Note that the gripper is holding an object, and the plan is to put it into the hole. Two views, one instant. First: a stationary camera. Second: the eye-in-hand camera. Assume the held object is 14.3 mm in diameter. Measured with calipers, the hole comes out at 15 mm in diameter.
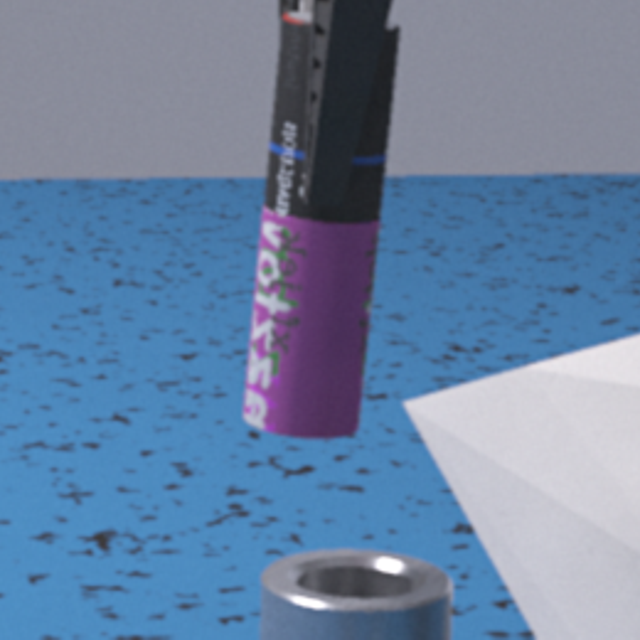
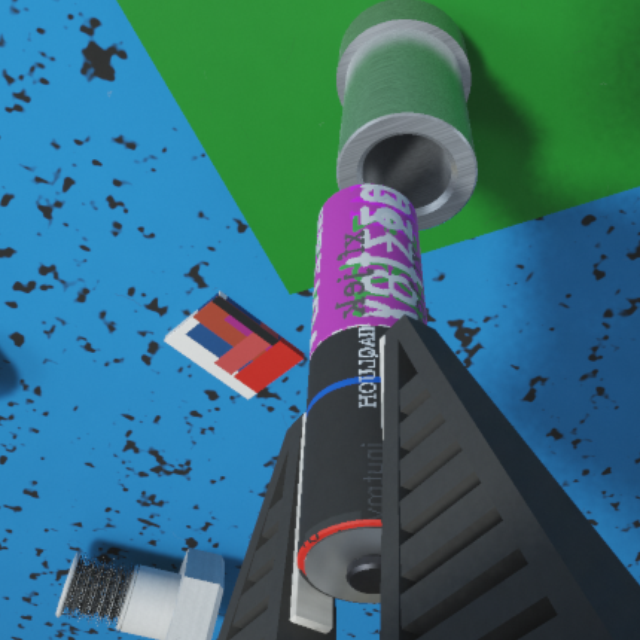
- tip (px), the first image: (301, 424)
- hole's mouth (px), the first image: (356, 576)
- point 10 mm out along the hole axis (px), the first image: (359, 497)
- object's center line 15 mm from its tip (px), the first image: (313, 304)
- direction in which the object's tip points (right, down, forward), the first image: [-0.09, 0.99, 0.13]
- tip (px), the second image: (367, 221)
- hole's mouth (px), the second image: (406, 175)
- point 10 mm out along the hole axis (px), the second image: (407, 210)
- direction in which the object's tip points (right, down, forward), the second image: [0.00, -0.55, 0.83]
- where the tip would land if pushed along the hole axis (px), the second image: (370, 153)
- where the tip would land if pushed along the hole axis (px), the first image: (297, 577)

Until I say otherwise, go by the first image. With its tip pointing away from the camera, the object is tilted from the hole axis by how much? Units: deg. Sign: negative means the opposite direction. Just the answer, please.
2

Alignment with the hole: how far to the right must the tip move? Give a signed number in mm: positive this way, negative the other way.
7

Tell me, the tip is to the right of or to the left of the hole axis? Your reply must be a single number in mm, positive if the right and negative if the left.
-7

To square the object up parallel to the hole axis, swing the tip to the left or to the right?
right

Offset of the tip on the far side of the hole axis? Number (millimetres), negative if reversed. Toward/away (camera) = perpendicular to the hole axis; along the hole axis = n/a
-1

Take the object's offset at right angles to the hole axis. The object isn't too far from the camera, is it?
No, it isn't.

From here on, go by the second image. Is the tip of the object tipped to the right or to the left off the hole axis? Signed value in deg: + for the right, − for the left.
-2

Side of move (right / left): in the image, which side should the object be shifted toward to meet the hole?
Right
